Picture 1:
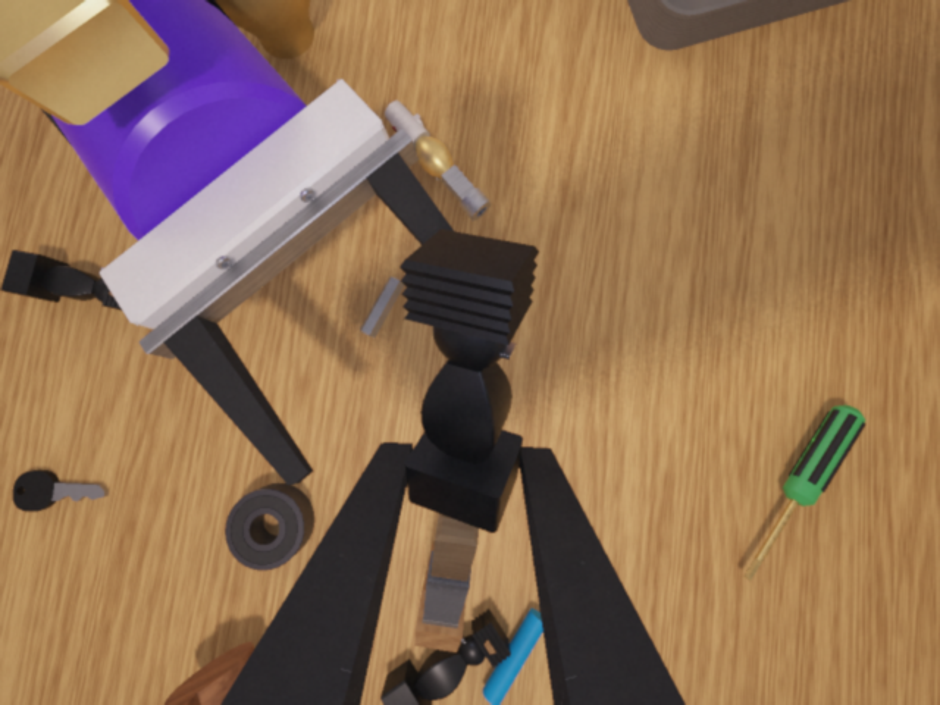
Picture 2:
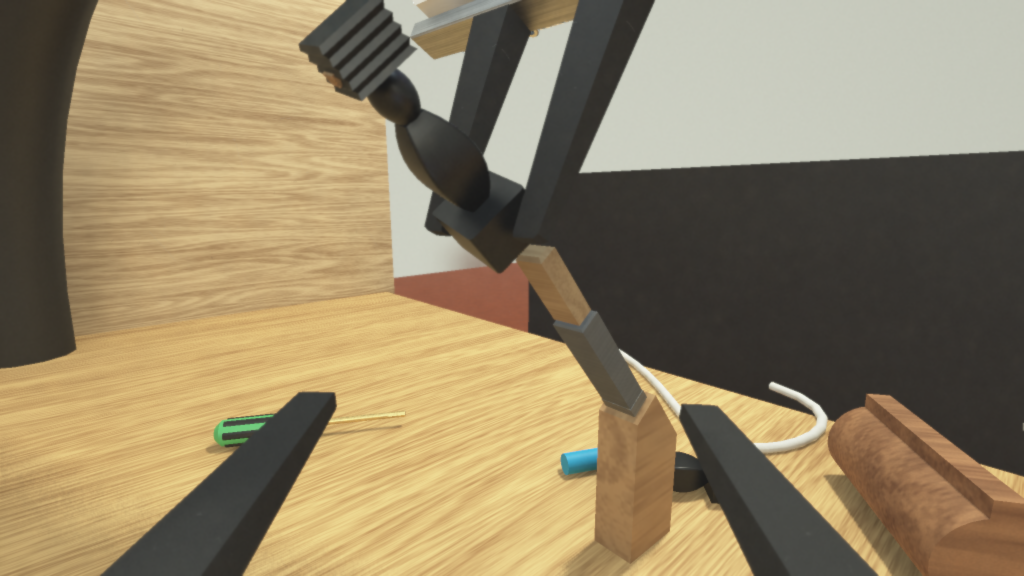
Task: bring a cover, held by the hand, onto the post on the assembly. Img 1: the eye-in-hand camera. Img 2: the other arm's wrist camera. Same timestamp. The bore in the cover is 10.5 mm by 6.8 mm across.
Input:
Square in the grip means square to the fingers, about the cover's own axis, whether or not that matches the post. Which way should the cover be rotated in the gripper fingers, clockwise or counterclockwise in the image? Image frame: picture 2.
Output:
Counterclockwise

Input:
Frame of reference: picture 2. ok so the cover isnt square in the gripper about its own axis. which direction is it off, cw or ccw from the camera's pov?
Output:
cw

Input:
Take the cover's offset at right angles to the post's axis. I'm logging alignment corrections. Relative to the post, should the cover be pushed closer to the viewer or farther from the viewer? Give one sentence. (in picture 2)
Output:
It should be pushed farther from the viewer.

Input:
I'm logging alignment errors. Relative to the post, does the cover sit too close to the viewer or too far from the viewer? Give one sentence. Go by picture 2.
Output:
It sits too close to the viewer.

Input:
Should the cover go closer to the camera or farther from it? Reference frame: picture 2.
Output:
Farther

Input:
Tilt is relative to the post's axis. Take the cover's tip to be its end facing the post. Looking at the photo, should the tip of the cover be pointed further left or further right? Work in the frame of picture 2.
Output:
It should be pointed further left.

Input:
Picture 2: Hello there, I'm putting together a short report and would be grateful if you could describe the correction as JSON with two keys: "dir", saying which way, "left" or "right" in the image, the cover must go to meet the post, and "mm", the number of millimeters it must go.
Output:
{"dir": "right", "mm": 4.5}

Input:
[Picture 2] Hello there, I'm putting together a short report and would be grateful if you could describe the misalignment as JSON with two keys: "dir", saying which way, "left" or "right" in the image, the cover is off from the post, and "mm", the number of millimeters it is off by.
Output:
{"dir": "left", "mm": 4.5}

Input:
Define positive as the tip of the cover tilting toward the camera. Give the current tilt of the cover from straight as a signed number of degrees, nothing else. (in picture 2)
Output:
-8

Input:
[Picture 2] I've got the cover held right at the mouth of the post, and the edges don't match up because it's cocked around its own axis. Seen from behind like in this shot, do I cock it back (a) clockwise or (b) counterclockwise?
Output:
b

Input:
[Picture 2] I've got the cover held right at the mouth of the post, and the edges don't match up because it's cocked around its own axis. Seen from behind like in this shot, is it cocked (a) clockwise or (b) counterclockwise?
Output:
a

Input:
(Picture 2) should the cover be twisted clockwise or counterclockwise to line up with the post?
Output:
counterclockwise
